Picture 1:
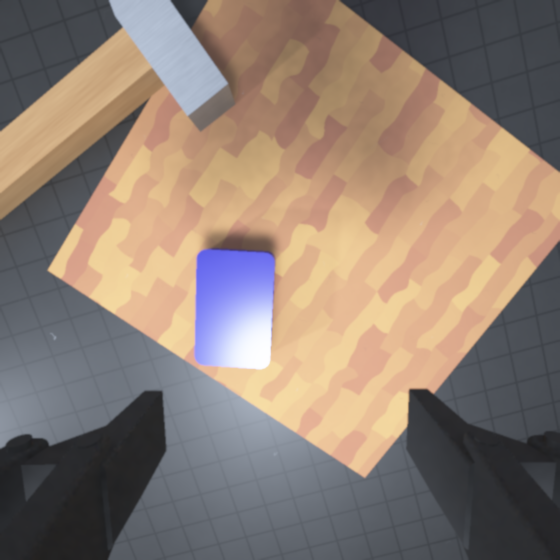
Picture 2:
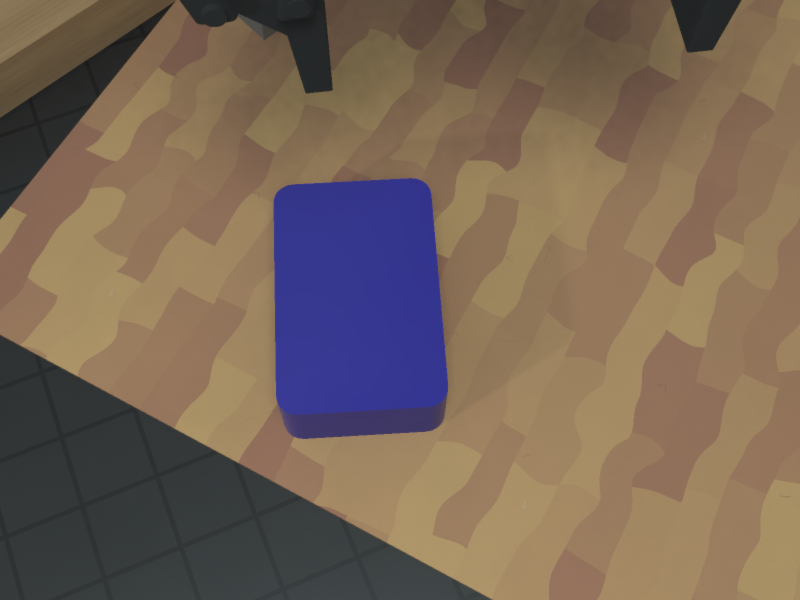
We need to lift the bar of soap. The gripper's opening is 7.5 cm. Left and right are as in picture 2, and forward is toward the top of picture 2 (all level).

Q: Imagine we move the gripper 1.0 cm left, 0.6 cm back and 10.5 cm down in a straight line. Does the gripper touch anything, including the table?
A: No.
